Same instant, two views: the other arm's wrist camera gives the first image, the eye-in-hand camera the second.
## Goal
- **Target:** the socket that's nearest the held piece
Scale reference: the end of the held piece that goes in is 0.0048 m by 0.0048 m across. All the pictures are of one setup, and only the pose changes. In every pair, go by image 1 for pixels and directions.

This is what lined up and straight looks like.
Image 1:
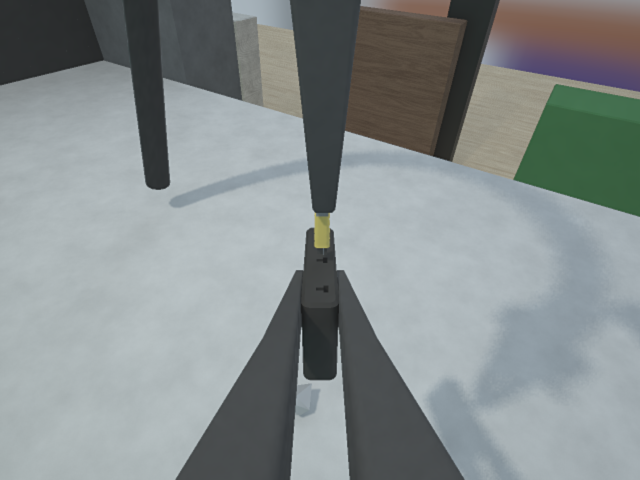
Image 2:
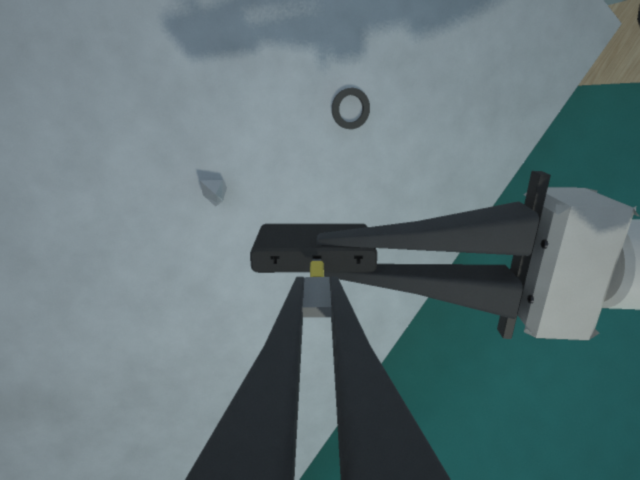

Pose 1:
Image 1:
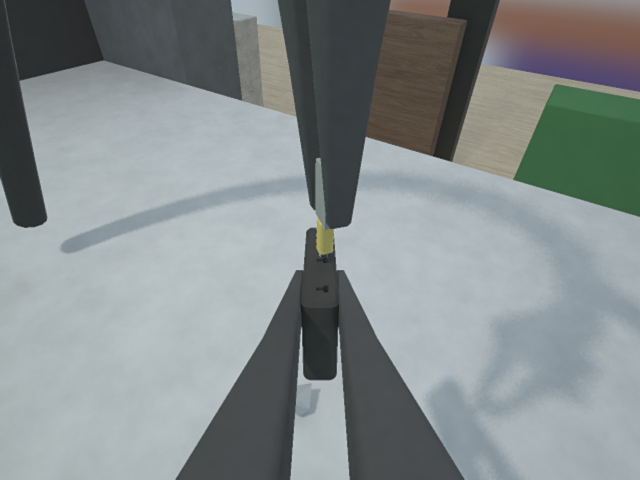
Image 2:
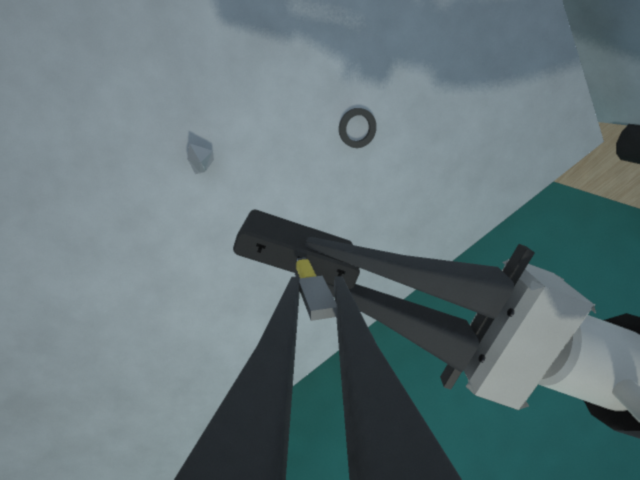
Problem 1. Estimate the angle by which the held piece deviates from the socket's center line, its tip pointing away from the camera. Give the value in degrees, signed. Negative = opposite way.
14

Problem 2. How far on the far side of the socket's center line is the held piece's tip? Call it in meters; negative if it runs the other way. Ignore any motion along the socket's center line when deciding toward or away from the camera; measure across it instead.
0.000
